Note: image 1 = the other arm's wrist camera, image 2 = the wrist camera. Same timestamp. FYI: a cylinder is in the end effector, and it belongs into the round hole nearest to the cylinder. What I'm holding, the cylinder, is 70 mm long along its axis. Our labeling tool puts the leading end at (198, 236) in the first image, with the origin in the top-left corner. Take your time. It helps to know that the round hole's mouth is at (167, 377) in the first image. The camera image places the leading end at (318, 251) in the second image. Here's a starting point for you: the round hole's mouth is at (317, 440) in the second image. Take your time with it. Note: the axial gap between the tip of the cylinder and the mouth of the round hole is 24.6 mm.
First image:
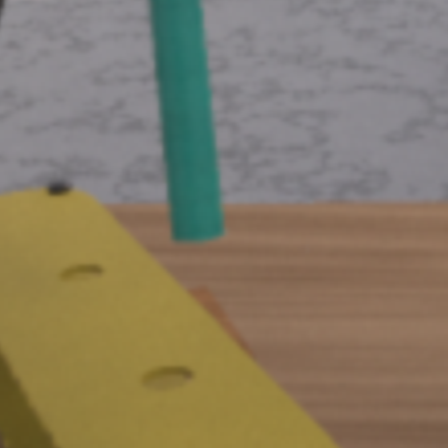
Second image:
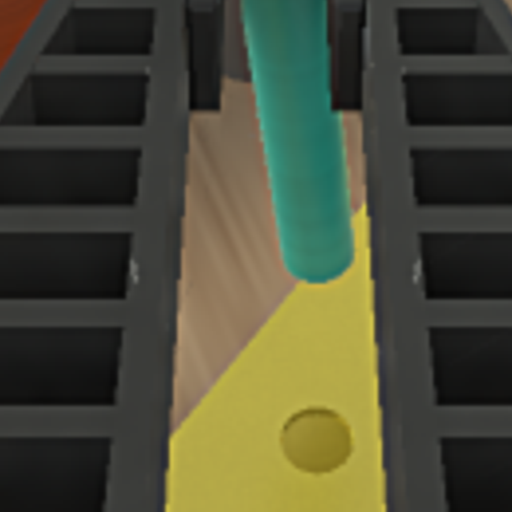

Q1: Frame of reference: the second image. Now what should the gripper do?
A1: Tilt the cylinder's tail end 5 degrees right and 6 degrees to the far side, pivoting on its leading end. Shift the cylinder 8.5 mm to the near side. Then slide it straight in.
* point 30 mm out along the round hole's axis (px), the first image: (152, 196)
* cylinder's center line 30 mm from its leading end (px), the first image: (179, 43)
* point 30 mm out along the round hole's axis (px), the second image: (321, 284)
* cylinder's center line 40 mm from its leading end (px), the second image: (287, 17)
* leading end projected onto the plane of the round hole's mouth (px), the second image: (315, 377)
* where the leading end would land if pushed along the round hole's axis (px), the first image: (210, 387)
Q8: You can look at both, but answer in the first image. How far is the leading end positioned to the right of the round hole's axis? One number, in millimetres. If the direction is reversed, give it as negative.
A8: 6.7
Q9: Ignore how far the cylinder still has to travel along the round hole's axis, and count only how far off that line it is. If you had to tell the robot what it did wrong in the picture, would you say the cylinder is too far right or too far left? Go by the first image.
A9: I'd say it's too far right.
